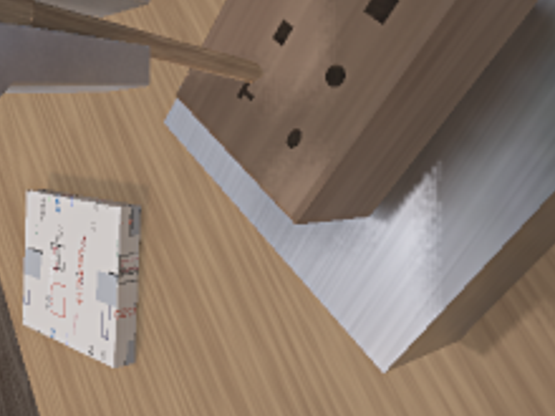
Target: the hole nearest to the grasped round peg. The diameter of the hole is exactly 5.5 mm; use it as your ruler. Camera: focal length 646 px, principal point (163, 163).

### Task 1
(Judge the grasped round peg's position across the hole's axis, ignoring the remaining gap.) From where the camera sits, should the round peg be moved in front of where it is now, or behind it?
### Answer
in front
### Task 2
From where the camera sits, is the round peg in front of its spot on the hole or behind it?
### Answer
behind
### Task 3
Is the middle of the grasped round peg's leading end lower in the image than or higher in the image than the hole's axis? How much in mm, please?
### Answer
lower, 2.2 mm
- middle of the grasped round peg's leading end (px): (260, 74)
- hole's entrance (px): (335, 75)
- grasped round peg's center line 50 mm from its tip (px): (61, 22)
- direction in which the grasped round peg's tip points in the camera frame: [0.73, 0.07, 0.68]
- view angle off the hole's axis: 34 deg
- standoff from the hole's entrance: 25.7 mm
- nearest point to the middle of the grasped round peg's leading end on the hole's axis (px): (266, 64)
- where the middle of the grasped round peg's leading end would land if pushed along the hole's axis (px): (329, 84)
